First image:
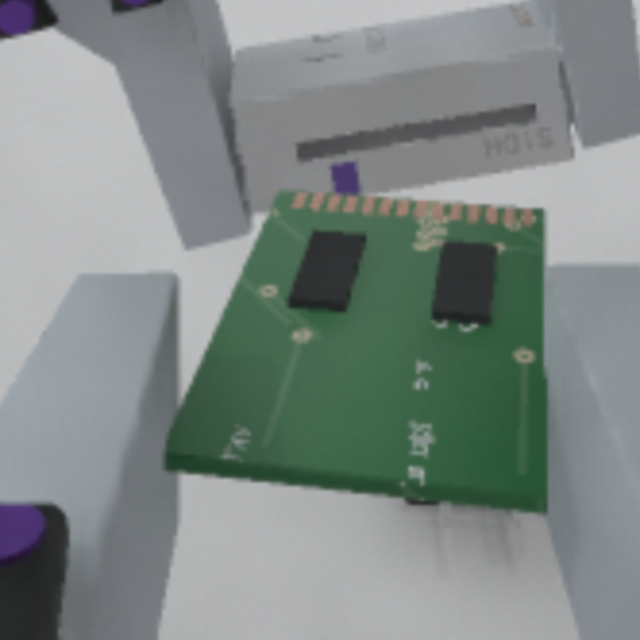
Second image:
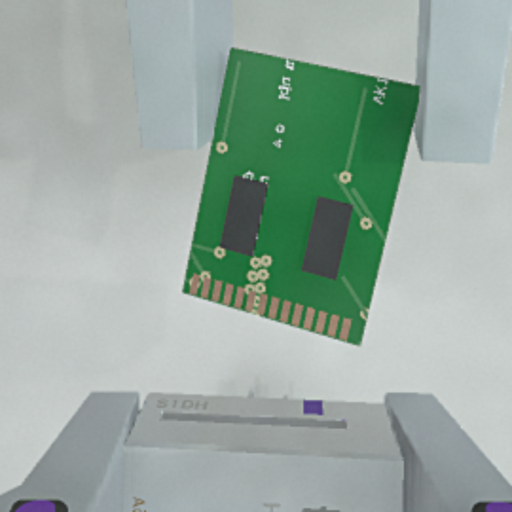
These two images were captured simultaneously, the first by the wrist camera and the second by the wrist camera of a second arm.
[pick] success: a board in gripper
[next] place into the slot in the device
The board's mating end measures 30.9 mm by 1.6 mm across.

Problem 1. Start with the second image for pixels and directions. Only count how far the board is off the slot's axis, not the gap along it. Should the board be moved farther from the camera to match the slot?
Yes
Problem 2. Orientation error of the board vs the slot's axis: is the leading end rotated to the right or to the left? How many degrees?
Left, 11 degrees
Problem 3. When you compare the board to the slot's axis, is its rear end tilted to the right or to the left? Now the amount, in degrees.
Right, 11 degrees
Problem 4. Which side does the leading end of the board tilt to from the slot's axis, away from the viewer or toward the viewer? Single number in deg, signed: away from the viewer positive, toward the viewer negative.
4
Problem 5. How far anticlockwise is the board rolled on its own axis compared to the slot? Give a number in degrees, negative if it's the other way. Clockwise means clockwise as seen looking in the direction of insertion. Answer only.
-8
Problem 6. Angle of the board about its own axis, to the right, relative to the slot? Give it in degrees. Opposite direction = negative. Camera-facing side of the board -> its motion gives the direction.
-8
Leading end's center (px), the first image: (409, 205)
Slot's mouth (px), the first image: (418, 132)
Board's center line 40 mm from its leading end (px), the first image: (353, 457)
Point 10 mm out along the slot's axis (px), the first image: (426, 171)
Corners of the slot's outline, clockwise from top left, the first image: (296, 143), (535, 103), (538, 121), (299, 161)
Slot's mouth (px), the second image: (252, 419)
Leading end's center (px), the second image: (268, 317)
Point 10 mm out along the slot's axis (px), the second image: (252, 361)
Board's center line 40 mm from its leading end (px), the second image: (319, 83)
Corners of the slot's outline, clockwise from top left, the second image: (162, 410), (346, 419), (347, 428), (159, 418)
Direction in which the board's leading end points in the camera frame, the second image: [-0.20, 0.97, 0.11]
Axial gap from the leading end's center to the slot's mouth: 18.0 mm
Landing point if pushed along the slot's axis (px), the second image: (268, 422)
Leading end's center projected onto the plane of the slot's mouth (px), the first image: (396, 130)
